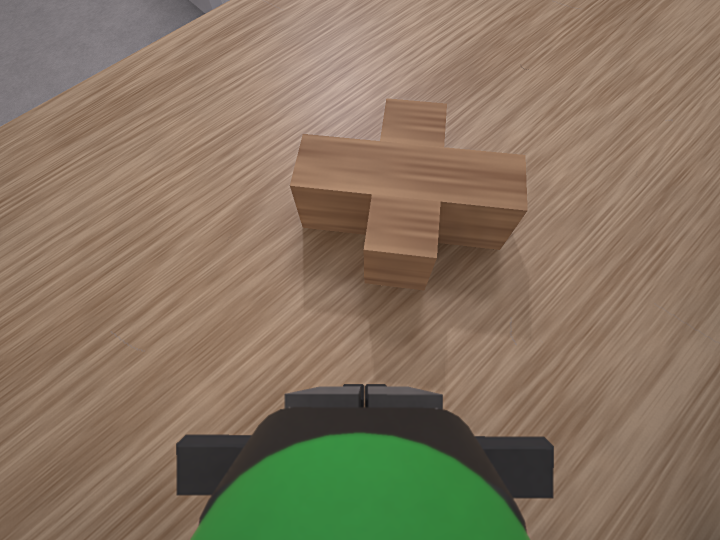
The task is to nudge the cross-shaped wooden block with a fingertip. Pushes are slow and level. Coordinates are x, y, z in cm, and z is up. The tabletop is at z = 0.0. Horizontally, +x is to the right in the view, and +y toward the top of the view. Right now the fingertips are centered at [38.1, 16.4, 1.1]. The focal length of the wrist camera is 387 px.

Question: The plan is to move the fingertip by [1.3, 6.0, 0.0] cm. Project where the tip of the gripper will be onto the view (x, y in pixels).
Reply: [394, 250]

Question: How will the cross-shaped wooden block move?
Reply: It slides along with almost no turn.

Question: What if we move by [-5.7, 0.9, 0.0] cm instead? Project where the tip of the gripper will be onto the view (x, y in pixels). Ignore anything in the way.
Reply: [218, 368]

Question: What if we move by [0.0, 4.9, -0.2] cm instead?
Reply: [364, 276]
